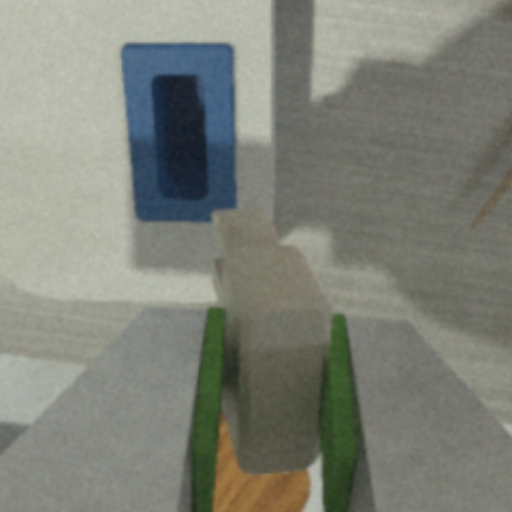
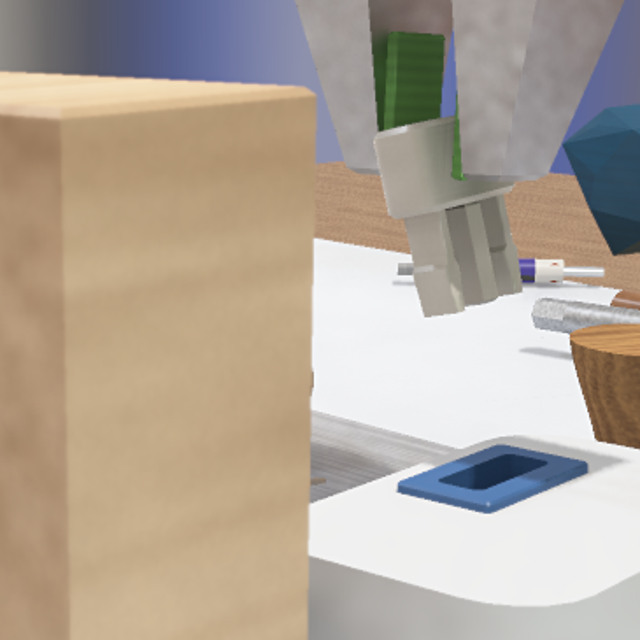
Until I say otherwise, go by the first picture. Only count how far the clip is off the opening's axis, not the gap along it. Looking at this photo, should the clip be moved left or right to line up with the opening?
It should be moved left.
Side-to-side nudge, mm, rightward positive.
-12.4 mm
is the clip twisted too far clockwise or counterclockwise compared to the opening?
clockwise
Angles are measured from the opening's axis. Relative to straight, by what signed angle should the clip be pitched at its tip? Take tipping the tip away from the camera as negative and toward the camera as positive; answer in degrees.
+6°
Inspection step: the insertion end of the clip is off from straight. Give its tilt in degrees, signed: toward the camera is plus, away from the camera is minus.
-6°
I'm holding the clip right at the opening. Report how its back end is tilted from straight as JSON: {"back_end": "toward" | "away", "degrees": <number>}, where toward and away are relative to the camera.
{"back_end": "toward", "degrees": 6}
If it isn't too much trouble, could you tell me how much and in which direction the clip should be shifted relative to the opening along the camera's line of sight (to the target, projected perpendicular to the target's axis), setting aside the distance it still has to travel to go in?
6.3 mm toward the camera
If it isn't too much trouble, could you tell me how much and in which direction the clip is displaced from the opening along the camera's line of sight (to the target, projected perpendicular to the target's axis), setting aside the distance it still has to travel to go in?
6.3 mm away from the camera
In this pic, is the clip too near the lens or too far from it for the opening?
Too far
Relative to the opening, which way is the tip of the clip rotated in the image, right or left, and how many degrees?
Left, 13 degrees
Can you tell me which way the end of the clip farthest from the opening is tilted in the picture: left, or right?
Right
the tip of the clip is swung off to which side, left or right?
left
